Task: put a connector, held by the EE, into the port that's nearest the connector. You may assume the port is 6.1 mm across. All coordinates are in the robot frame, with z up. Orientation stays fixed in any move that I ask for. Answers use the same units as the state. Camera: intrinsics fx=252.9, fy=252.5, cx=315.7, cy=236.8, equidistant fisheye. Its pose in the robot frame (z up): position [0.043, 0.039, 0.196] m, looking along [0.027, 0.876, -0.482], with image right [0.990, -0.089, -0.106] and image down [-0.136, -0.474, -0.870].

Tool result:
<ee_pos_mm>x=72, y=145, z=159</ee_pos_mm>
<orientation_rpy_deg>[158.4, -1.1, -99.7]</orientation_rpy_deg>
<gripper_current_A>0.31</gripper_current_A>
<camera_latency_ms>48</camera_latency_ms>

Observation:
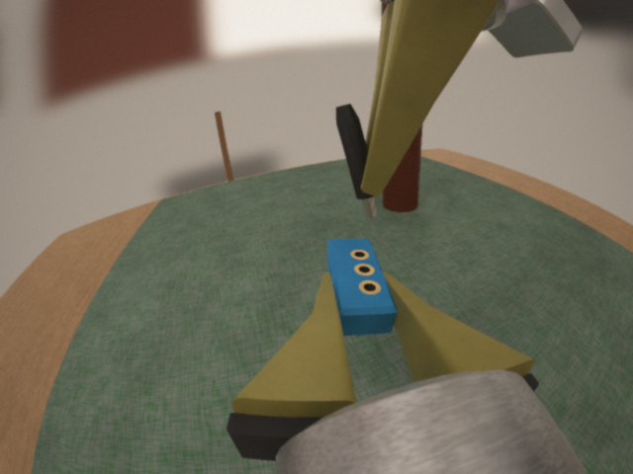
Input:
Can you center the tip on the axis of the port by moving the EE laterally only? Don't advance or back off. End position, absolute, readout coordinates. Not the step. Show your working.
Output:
Now at x=72, y=145, z=159
Move by x=-1, y=-3, z=0
x: 72 - 1 = 71
y: 145 - 3 = 142
z: 159 + 0 = 159
So: x=71, y=142, z=159
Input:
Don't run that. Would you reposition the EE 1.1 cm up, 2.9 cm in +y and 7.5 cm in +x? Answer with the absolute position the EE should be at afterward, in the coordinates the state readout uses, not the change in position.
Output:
x=147, y=174, z=170
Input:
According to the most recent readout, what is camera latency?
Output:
48 ms
